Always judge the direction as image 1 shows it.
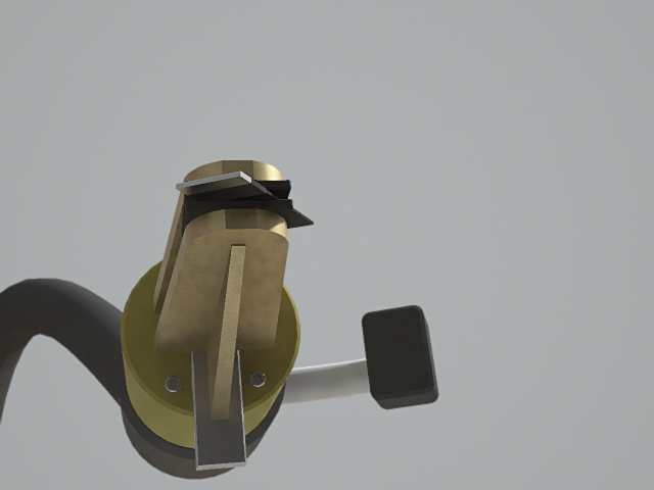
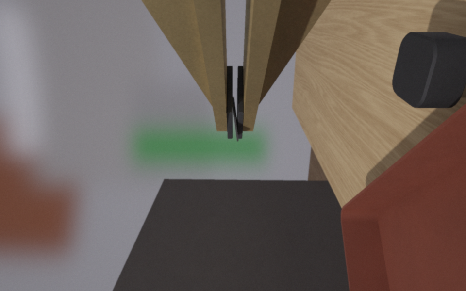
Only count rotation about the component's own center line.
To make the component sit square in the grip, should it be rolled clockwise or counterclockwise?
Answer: Counterclockwise
